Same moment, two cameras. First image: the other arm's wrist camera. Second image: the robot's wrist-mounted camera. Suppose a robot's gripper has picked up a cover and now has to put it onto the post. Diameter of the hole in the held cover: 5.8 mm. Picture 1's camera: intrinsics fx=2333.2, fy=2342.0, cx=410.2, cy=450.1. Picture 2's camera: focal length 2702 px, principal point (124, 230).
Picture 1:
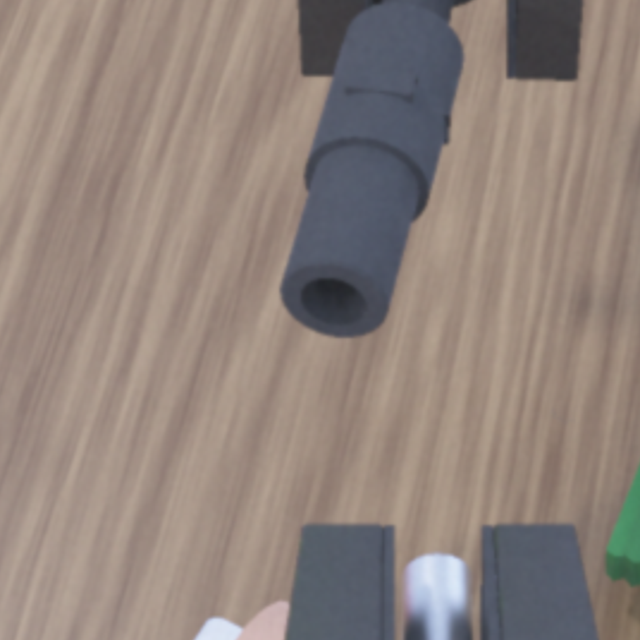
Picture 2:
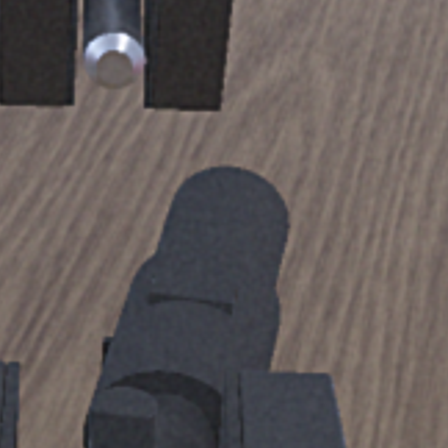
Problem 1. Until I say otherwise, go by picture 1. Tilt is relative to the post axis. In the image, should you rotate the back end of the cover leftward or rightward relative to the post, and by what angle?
Leftward, 11°
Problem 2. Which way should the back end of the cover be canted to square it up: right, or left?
It should be canted left.
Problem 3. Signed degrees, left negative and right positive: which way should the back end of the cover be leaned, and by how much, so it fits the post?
-11°
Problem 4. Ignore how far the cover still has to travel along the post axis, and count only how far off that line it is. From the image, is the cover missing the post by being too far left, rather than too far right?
Yes
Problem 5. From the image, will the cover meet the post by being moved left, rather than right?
No
